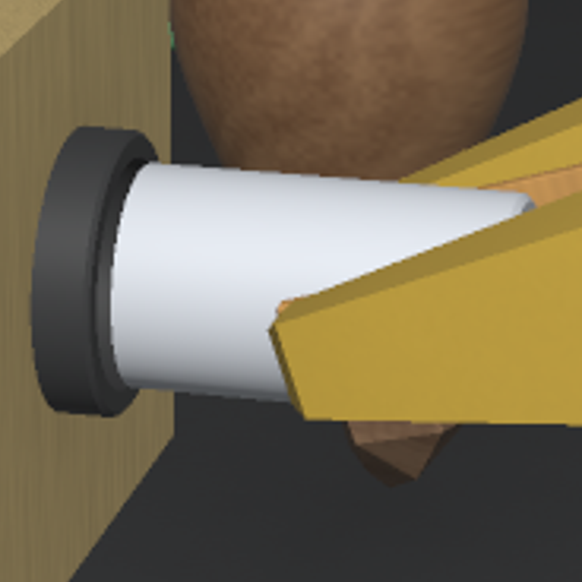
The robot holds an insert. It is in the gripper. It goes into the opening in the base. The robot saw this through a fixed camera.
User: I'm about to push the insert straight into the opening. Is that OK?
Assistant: Yes. It's lined up and straight, so slide it straight in.

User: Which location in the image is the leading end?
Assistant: (142, 275)

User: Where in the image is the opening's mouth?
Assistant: (130, 273)

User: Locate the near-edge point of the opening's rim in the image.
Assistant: (98, 271)

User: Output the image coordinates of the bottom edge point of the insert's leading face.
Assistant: (133, 387)

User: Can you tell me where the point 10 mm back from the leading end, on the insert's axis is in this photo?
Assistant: (273, 286)

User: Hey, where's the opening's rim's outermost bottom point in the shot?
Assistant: (119, 391)

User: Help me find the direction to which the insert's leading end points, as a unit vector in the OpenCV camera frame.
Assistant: [-0.96, -0.06, 0.26]

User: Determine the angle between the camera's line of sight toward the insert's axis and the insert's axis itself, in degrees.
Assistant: 75 deg

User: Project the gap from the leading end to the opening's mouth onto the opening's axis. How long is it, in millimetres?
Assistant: 1 mm

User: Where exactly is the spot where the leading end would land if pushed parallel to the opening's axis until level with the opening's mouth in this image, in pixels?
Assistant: (130, 273)

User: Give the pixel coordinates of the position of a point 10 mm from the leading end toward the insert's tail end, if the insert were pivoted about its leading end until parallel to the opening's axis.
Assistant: (273, 286)
